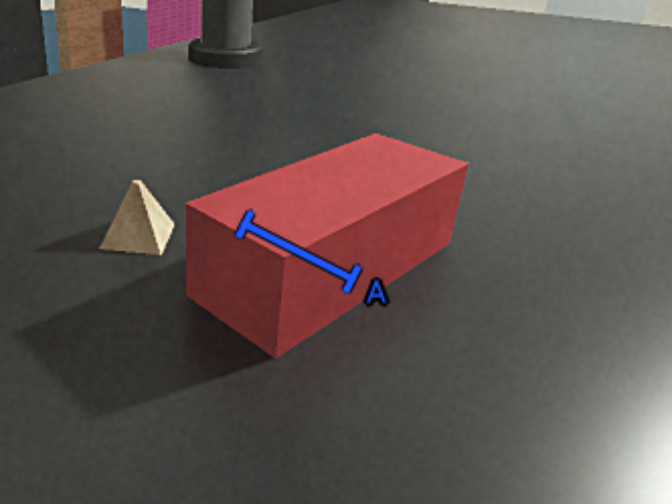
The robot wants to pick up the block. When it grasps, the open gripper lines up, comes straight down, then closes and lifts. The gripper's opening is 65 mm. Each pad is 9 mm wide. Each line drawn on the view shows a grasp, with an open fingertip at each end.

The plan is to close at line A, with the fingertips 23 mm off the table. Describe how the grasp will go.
It's held firmly, and lifts cleanly.
